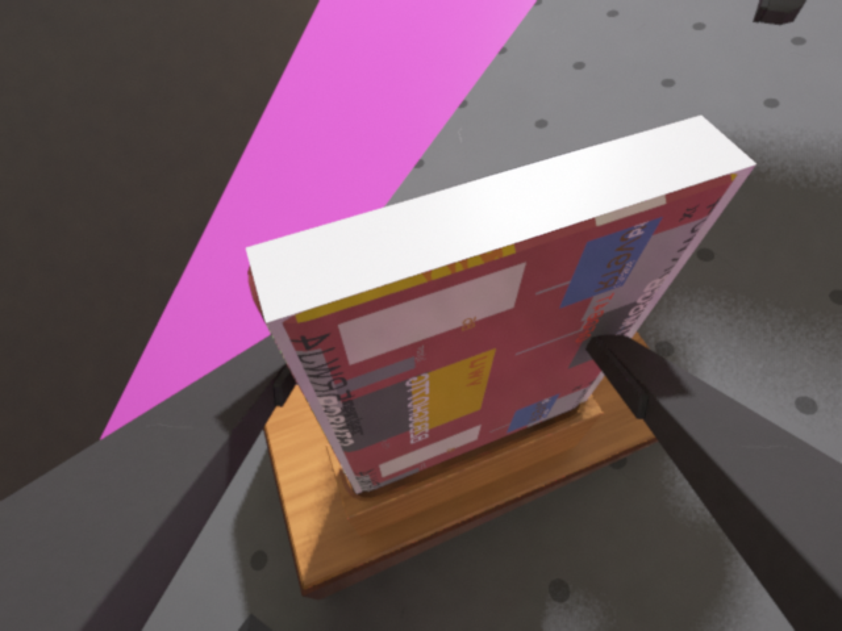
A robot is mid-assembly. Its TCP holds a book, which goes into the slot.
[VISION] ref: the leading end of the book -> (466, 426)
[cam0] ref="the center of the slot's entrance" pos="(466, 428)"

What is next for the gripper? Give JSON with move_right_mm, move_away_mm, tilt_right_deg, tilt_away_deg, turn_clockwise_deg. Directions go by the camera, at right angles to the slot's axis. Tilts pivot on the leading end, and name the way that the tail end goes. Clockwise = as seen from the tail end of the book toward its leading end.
{"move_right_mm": 0.2, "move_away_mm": 0.3, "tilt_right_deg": 0, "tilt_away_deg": 0, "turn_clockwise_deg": 0}
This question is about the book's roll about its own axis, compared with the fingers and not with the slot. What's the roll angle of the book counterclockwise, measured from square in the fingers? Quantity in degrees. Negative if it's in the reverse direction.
+23.9
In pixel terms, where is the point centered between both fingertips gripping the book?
(453, 337)
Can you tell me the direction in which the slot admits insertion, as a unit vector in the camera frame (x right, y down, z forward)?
[0.01, 0.53, 0.85]
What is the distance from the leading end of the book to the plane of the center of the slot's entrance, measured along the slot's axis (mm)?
3.0 mm
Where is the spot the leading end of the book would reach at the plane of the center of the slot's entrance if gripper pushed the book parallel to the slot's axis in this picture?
(466, 429)
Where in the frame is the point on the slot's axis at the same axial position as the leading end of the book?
(467, 425)
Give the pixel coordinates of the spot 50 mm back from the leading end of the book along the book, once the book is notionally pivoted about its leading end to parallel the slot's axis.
(482, 348)
